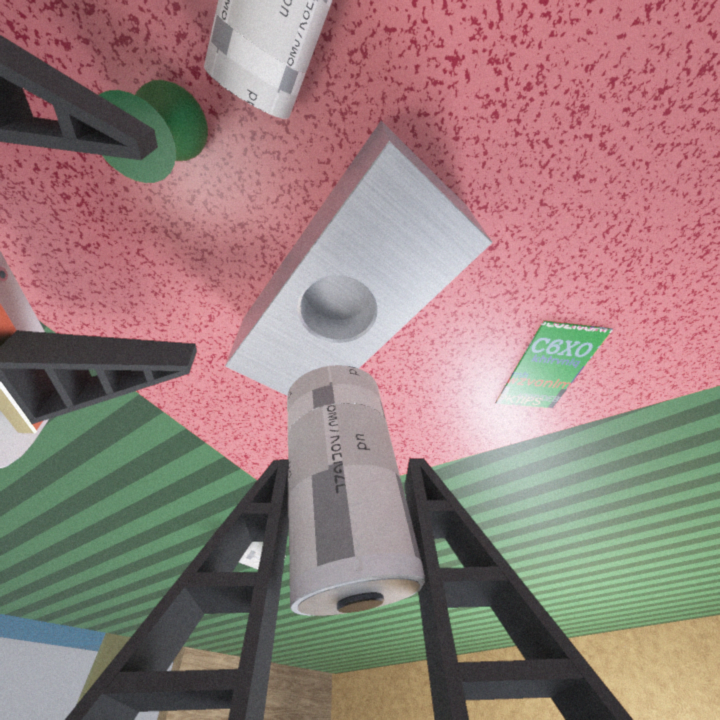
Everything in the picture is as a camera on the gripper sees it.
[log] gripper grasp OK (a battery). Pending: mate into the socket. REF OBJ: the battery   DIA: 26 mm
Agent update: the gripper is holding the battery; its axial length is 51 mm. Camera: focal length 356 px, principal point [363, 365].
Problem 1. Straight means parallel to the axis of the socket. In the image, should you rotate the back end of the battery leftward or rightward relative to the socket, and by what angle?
Leftward, 8°
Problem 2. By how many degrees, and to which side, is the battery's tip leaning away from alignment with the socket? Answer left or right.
8 degrees, left
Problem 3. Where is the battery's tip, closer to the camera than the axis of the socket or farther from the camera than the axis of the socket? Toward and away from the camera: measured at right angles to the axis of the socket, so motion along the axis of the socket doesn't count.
Closer
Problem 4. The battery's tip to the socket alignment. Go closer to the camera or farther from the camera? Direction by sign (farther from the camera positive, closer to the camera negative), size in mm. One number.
+1.0
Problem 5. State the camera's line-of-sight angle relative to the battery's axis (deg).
51 degrees
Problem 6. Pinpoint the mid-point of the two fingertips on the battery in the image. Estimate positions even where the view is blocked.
[349, 473]
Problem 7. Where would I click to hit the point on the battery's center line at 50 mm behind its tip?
[359, 598]
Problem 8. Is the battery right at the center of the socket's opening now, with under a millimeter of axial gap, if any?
No
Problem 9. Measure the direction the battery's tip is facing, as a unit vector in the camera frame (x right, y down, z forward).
[-0.16, -0.71, 0.69]
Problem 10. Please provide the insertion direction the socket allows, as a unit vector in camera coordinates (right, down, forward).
[-0.03, -0.67, 0.74]
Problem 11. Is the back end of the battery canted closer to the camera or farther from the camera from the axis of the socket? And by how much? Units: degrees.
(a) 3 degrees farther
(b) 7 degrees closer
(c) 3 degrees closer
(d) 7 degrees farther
a
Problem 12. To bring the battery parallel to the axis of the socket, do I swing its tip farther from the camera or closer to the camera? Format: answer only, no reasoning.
Farther
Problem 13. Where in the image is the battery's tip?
[333, 396]
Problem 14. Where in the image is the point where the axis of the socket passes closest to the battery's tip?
[333, 398]
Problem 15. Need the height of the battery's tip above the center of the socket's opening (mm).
44.8 mm
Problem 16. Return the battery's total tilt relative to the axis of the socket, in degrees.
8 degrees
